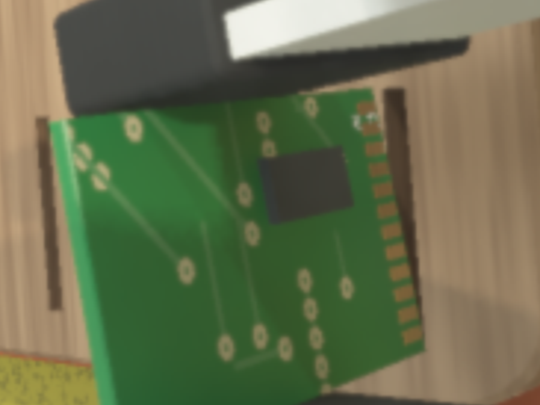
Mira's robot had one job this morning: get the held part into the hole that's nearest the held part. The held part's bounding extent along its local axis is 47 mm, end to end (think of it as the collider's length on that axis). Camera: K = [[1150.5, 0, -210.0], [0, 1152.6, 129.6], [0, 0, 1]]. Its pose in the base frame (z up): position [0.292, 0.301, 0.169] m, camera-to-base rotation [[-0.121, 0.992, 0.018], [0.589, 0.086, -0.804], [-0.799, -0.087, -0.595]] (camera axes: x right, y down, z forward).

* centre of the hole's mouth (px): (403, 215)
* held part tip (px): (391, 218)
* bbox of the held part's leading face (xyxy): [357, 86, 427, 350]
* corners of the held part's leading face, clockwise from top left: (357, 89), (373, 86), (427, 350), (410, 350)
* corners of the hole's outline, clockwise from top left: (381, 88), (404, 86), (425, 344), (401, 342)
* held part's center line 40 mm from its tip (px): (144, 280)
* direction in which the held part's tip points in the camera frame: [0.79, -0.07, 0.60]
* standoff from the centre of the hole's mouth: 8.0 mm
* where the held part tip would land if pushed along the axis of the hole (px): (429, 211)
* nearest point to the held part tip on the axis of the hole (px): (365, 222)

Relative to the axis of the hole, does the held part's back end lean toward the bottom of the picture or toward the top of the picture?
down

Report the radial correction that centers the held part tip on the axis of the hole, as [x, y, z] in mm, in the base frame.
[0.8, -2.6, -0.1]

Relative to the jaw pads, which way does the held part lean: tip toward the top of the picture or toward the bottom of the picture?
up

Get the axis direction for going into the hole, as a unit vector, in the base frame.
[-0.13, -0.02, -0.99]

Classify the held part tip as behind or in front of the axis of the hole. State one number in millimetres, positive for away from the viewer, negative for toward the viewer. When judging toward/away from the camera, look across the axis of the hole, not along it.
-2.7

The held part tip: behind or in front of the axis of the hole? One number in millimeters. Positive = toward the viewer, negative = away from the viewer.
2.7

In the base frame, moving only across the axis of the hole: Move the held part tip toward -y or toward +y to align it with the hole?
-y

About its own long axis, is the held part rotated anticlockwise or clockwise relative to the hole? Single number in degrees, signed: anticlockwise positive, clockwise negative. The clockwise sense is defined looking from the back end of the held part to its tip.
6

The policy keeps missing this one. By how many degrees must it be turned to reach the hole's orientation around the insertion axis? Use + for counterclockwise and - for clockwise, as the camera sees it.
-6°

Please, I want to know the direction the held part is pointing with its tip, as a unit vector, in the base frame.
[-0.16, -0.02, -0.99]
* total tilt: 2°
